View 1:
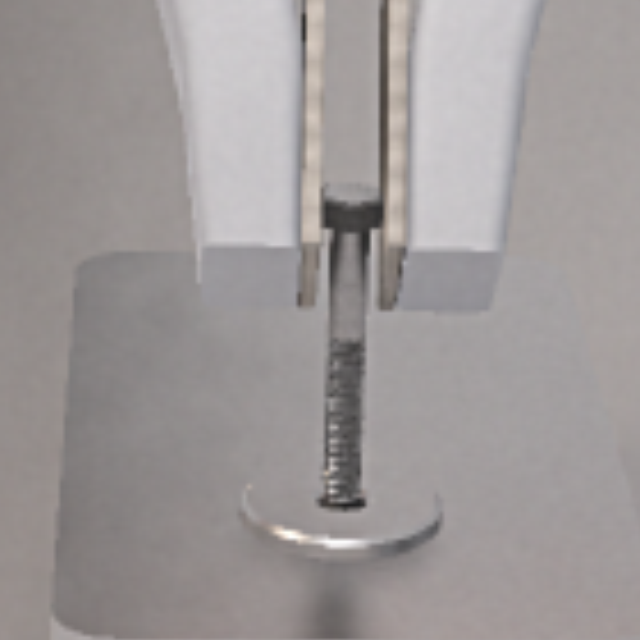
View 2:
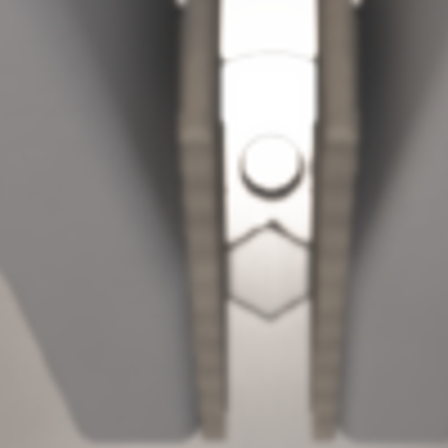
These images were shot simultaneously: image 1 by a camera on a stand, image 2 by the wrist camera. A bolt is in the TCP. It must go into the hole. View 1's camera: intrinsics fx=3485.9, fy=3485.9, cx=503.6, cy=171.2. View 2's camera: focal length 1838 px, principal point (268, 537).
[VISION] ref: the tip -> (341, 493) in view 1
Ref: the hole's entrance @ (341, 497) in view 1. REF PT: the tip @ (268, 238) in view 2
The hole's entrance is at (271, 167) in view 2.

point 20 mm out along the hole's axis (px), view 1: (350, 255)
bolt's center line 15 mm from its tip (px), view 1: (347, 309)
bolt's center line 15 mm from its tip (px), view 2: (268, 257)
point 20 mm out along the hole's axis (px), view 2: (272, 180)
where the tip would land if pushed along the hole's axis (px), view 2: (268, 236)
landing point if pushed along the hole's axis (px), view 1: (340, 523)

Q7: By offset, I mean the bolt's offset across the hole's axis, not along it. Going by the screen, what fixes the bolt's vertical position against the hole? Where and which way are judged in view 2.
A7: Bring it higher

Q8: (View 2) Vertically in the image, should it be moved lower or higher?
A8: Higher

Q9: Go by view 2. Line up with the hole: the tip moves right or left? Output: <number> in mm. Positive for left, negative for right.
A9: 0

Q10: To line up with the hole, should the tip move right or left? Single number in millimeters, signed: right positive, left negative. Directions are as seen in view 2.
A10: 0

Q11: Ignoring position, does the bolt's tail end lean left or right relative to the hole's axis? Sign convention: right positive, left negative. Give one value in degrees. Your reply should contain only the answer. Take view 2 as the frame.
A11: 0

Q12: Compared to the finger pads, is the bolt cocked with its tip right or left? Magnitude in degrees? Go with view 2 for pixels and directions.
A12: 0°

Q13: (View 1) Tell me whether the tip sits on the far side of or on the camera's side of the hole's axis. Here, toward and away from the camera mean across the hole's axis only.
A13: camera's side

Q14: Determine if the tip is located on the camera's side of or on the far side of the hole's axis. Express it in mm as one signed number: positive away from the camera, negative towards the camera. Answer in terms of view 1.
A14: -5

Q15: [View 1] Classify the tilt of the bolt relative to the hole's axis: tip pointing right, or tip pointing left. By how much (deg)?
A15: 0°
